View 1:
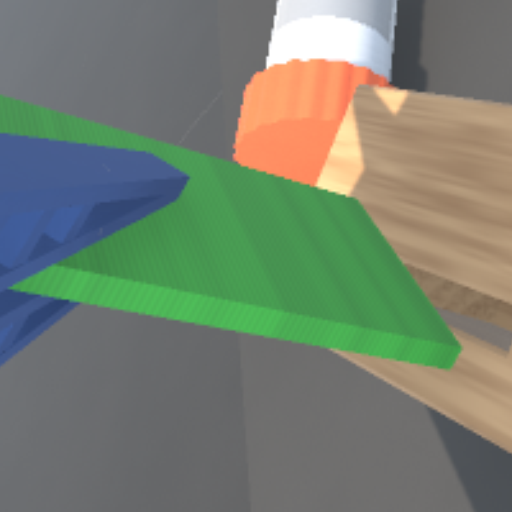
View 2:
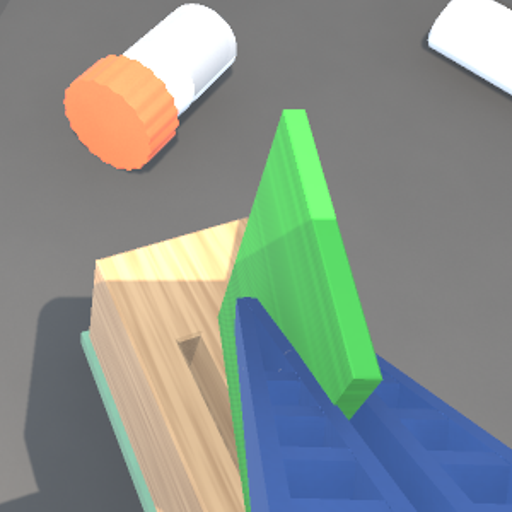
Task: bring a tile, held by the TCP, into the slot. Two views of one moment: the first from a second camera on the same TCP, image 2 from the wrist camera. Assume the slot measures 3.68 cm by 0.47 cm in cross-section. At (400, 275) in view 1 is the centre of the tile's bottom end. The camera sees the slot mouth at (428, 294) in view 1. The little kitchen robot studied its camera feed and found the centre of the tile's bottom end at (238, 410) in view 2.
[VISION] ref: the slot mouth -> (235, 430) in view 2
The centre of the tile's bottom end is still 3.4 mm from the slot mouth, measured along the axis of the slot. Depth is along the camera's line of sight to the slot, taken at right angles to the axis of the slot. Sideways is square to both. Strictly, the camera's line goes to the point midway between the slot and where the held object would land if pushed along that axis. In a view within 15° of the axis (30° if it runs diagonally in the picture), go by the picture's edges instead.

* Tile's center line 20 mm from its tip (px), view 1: (247, 238)
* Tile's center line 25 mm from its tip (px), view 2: (265, 352)
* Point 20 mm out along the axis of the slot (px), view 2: (260, 384)
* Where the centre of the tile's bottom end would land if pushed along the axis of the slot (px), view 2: (235, 417)
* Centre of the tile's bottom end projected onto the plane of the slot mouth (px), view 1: (422, 282)
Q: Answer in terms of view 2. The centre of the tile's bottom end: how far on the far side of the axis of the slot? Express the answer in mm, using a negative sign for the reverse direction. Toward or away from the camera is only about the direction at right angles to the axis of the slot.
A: 2
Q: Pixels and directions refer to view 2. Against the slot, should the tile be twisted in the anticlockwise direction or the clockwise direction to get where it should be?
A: anticlockwise
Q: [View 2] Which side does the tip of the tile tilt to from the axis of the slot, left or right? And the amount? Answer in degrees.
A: 1° right
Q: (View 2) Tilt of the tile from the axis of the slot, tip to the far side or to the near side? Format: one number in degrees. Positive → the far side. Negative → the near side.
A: 3
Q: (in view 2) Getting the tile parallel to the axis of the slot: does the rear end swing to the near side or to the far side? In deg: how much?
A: 3° to the far side
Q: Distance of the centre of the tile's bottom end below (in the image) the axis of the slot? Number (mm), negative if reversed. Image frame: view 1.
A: -1
